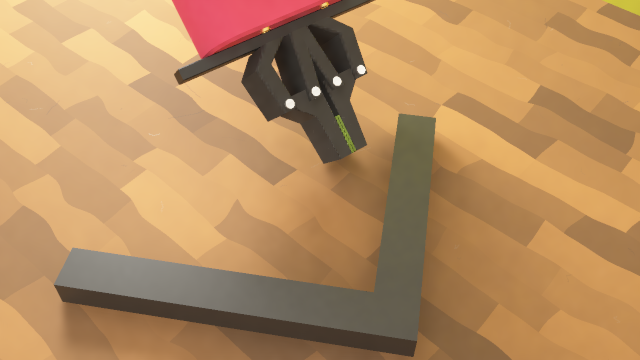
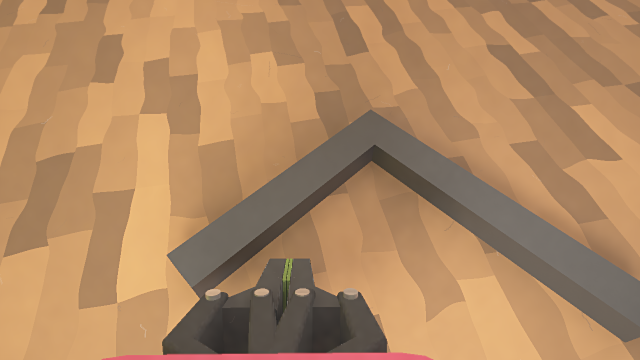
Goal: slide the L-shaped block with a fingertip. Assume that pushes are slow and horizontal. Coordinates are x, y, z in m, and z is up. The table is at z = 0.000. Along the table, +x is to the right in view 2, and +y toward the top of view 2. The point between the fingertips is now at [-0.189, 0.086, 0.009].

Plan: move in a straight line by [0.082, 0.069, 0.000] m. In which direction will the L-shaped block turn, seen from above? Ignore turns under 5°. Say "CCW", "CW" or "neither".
neither
